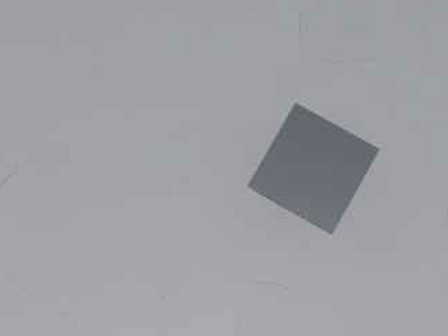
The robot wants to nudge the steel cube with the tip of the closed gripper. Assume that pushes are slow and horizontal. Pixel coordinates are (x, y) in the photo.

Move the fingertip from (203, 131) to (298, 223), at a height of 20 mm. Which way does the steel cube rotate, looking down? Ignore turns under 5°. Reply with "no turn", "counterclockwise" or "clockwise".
counterclockwise
